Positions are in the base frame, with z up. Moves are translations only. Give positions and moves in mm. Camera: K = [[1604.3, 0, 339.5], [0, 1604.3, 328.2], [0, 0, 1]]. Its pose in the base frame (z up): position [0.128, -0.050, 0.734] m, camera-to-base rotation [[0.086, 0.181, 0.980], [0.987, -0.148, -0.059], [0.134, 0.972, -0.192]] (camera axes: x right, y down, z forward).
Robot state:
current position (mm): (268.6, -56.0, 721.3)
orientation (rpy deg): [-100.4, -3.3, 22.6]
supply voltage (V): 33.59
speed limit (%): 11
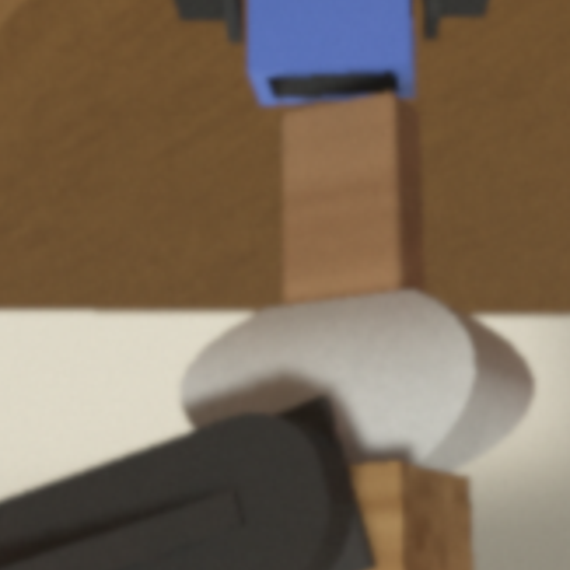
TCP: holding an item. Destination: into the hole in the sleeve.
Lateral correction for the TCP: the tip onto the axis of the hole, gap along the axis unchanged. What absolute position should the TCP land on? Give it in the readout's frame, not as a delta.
(268.6, -57.5, 721.1)
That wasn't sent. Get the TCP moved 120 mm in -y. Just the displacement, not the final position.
(0.0, -120.0, 0.0)
